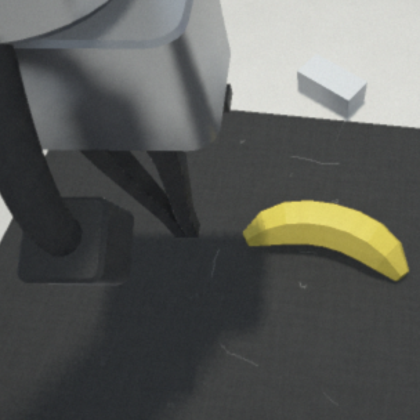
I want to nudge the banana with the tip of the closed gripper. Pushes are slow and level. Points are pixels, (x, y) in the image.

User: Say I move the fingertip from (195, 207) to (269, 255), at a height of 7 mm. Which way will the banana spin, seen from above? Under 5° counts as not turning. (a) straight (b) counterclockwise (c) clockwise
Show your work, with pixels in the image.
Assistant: In the image, it goes mostly right.
The center of mass is at (328, 231). Projected to the push's height, it's at (327, 235).
The push's line passes below the center of mass.
Pushing right, below the center of mass, turns it counterclockwise.
Answer: b
